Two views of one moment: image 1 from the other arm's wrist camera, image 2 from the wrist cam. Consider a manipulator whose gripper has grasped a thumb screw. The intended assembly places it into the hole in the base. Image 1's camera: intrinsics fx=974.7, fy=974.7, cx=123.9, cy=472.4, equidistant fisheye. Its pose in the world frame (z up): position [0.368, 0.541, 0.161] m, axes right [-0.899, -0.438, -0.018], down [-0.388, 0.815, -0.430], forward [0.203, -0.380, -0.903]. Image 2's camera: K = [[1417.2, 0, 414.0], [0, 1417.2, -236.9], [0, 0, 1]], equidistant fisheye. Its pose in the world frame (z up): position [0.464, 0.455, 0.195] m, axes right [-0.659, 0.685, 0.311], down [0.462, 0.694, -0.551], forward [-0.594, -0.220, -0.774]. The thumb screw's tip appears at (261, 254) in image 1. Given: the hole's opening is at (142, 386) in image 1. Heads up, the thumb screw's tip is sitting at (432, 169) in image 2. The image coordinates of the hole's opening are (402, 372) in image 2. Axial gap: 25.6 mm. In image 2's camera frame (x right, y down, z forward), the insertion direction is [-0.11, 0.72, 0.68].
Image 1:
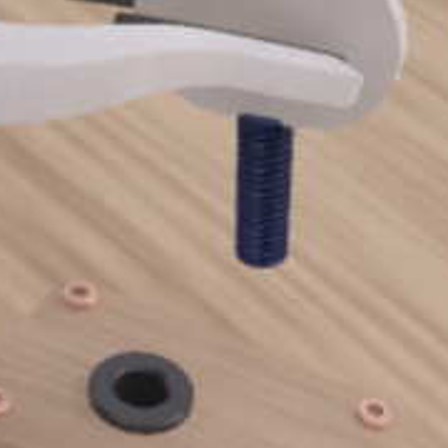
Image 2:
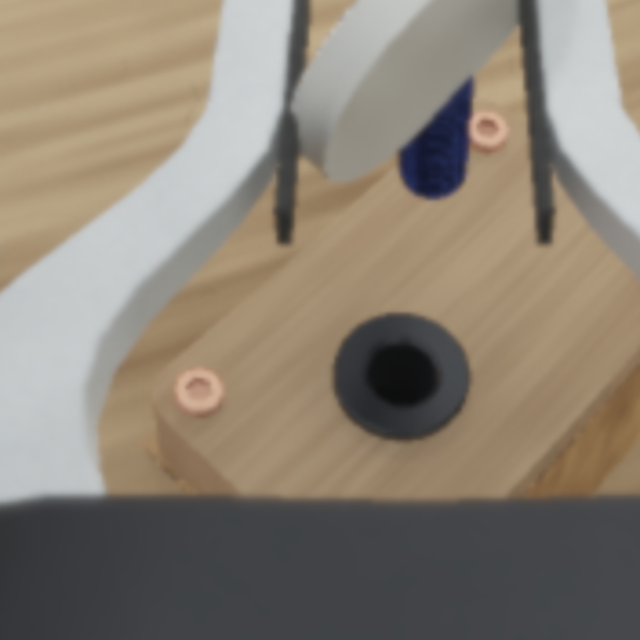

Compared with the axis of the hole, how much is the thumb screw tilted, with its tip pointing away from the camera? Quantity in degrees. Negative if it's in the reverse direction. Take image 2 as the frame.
9
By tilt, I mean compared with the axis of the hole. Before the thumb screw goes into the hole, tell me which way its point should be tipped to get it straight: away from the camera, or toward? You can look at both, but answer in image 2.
Toward
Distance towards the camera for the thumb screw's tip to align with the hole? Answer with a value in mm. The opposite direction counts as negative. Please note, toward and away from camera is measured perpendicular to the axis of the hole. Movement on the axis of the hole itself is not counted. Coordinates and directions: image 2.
14.7
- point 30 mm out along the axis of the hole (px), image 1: (167, 234)
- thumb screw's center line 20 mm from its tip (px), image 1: (265, 132)
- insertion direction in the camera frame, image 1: [-0.10, 0.64, 0.76]
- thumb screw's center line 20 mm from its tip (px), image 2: (435, 94)
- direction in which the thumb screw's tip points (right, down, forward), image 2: [0.00, 0.63, 0.78]
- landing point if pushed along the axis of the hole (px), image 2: (409, 267)
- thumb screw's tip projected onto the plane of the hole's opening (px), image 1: (230, 378)
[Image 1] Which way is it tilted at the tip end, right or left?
right
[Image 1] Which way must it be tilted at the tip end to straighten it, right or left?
left
